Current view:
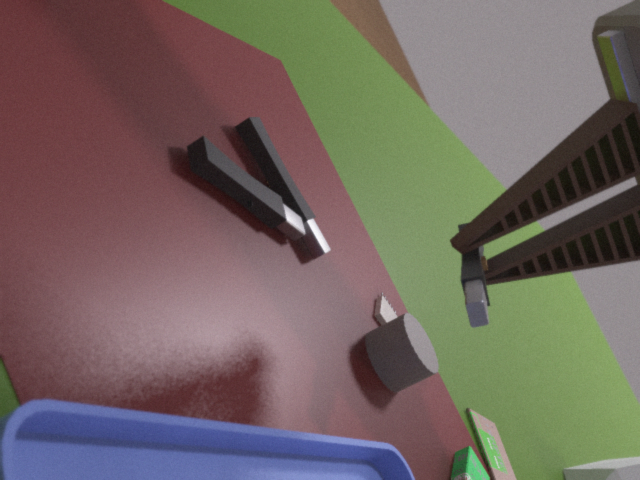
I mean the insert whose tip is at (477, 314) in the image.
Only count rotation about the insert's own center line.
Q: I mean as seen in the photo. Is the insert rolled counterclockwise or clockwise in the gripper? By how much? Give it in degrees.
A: Clockwise, 7.1°
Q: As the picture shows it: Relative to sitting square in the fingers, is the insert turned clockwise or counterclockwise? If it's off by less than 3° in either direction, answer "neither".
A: Clockwise
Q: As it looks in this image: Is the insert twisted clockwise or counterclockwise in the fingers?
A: Clockwise
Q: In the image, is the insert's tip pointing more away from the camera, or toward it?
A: Toward
